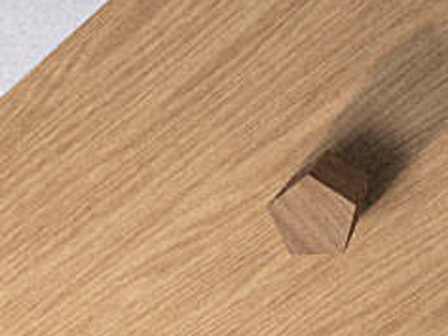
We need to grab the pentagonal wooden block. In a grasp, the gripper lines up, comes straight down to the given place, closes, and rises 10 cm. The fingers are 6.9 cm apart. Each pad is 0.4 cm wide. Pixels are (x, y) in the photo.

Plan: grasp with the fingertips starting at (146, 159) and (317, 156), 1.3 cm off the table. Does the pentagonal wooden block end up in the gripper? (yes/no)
no
